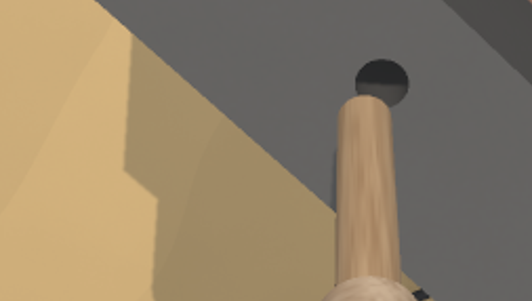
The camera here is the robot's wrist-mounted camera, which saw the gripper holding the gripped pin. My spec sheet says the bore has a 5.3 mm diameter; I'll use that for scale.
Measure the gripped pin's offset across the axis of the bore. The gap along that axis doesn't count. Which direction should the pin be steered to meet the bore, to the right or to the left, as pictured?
It should be steered to the right.

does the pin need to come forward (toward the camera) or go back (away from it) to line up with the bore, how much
back, 0.7 mm

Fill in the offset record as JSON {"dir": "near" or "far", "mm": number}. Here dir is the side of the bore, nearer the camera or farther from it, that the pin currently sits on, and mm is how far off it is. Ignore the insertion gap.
{"dir": "near", "mm": 0.7}

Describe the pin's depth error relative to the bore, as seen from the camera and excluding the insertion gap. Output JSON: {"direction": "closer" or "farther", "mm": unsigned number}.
{"direction": "closer", "mm": 0.7}

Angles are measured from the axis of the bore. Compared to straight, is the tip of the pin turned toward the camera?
Yes

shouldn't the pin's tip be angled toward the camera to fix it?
no

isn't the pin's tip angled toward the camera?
yes
